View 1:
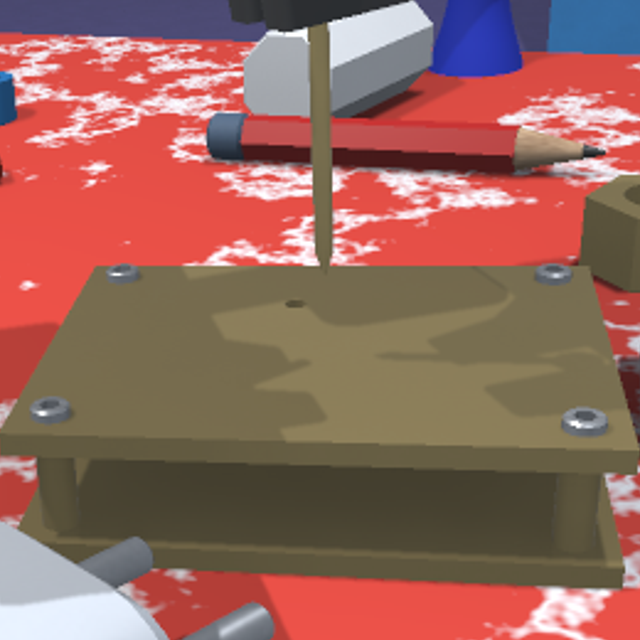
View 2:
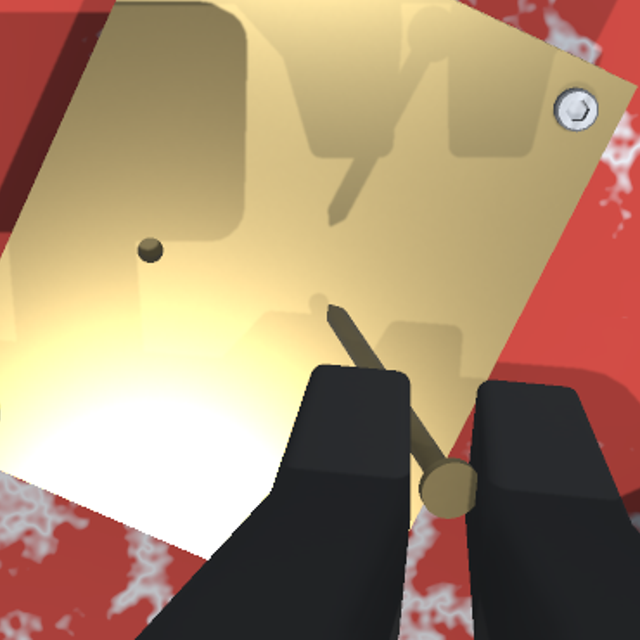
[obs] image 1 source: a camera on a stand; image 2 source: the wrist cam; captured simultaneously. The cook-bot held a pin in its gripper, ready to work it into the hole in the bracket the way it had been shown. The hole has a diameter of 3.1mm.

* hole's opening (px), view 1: (295, 303)
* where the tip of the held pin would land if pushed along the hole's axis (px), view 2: (322, 279)
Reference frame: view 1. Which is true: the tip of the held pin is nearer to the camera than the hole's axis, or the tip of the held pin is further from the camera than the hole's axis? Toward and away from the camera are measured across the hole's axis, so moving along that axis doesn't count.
nearer
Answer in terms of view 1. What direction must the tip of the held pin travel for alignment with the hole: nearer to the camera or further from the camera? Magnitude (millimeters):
20.6 mm further
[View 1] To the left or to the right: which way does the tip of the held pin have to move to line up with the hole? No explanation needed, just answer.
left
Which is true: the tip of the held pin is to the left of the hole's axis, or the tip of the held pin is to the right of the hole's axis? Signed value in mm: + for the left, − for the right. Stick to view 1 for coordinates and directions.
-3.9
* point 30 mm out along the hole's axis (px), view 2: (139, 319)
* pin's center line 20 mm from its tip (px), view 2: (375, 374)
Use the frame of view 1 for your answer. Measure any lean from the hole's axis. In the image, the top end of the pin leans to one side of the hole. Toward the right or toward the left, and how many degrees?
Toward the left, 2°
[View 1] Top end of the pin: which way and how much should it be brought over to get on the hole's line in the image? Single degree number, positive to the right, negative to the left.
2°
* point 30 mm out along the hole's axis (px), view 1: (294, 96)
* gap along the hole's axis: 11.9 mm
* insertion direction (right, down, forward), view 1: [0.07, 0.87, 0.48]
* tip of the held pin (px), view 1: (324, 275)
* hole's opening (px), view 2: (150, 250)
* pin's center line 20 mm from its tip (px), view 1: (321, 130)
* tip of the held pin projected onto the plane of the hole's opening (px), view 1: (324, 360)
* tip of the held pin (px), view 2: (329, 305)
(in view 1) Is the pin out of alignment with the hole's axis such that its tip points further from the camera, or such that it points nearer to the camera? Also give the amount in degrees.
10° further
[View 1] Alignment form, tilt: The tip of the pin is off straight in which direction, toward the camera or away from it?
The tip is off straight by 10° away from the camera.
